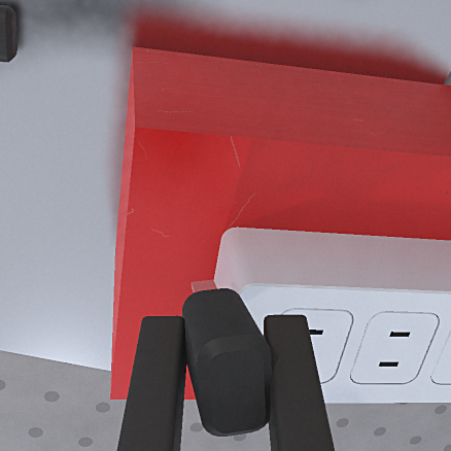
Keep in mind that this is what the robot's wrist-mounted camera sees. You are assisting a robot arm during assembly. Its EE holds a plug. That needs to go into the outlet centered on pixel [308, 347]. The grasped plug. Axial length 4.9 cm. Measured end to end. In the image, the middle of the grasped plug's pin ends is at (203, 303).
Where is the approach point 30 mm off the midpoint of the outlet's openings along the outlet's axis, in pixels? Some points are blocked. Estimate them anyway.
(338, 424)
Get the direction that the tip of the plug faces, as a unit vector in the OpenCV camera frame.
[-0.18, -0.20, 0.96]
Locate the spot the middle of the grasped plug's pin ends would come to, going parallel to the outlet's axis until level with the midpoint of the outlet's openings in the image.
(202, 299)
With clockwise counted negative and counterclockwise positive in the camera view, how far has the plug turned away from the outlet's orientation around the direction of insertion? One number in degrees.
+9.4°
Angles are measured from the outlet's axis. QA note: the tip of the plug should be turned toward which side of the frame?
Right
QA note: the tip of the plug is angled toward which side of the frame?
Left
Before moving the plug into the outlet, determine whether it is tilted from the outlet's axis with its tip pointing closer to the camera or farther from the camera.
farther
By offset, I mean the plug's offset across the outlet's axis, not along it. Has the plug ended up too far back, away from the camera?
No
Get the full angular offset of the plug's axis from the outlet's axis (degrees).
16.5
